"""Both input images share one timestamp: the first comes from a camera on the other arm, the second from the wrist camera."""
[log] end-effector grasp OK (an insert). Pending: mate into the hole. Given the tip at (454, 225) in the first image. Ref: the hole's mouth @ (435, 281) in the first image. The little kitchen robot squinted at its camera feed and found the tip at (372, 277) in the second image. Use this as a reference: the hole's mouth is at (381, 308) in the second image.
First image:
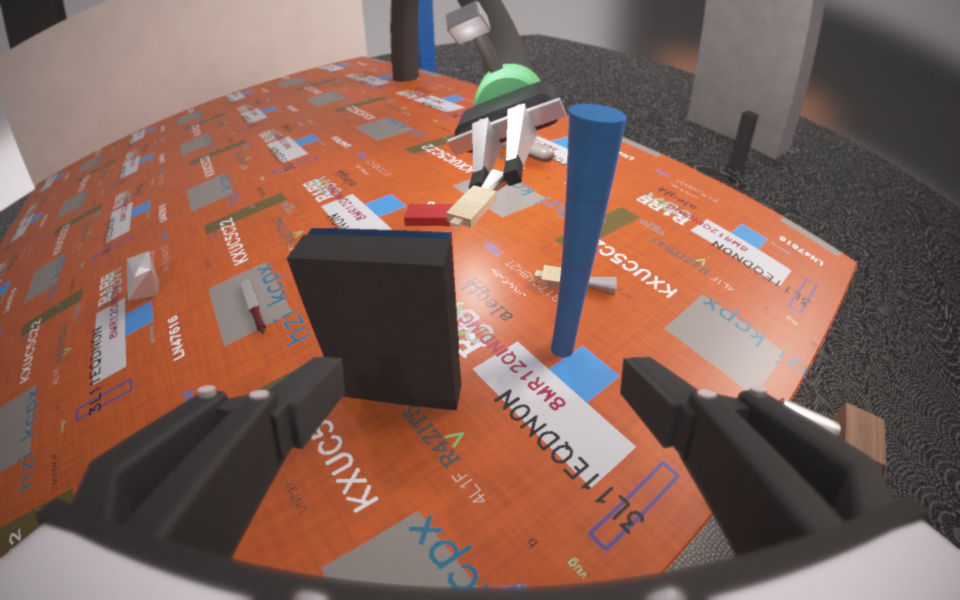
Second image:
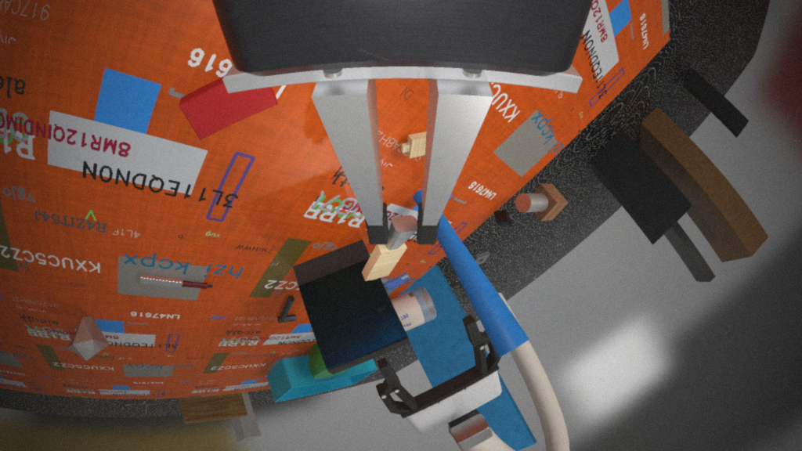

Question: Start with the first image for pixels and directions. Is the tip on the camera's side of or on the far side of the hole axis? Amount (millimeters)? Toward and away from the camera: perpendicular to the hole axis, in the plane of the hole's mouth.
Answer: far side, 3 mm

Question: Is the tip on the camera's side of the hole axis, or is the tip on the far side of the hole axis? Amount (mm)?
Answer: far side, 3 mm

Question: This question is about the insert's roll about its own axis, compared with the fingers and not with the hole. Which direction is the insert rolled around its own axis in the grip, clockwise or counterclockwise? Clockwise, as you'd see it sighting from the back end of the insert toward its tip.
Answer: counterclockwise

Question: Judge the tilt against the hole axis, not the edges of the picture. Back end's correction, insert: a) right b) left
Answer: b

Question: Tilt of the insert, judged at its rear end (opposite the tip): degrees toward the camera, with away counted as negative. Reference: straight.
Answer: 11°

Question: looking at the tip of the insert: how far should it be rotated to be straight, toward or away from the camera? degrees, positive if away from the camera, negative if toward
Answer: -11°
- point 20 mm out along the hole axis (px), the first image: (443, 255)
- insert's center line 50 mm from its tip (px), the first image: (494, 182)
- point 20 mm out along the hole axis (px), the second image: (378, 299)
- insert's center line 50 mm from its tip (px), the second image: (400, 232)
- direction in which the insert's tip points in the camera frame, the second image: [-0.35, 0.58, 0.73]
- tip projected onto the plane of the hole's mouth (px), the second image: (379, 305)
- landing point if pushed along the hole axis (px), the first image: (435, 286)

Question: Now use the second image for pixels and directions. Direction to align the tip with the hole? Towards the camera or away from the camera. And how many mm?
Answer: towards, 3 mm

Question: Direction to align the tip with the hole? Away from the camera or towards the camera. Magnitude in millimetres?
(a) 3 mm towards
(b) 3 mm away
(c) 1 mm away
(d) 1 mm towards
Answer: a

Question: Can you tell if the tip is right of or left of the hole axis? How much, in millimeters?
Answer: left, 1 mm

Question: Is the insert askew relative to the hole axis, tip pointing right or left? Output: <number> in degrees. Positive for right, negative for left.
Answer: -22

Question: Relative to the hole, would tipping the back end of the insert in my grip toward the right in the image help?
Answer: No
